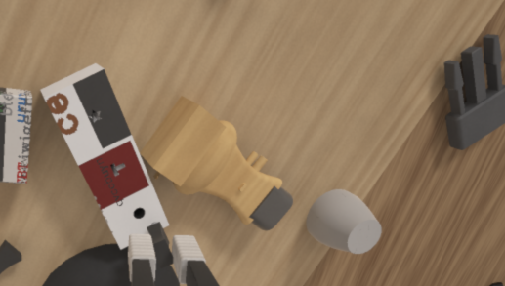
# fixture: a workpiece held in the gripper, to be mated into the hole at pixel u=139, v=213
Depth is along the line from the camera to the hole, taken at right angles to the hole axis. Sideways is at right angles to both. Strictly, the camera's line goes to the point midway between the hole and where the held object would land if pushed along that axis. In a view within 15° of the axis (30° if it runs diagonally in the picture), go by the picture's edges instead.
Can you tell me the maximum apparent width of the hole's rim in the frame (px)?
12
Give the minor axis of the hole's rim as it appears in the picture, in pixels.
11
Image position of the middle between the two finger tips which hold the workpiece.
(161, 246)
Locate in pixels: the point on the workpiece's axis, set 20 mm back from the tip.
(160, 243)
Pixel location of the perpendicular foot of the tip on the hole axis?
(140, 214)
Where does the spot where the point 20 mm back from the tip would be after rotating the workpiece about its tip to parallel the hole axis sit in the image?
(171, 248)
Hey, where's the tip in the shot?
(155, 226)
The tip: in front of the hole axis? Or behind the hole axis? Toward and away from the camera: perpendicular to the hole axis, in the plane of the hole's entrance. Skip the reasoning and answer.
behind
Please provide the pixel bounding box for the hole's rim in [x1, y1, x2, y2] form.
[133, 207, 145, 218]
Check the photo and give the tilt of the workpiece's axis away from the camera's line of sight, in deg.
20
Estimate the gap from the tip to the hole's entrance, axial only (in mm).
1.7
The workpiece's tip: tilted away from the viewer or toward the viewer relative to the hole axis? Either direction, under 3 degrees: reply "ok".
away
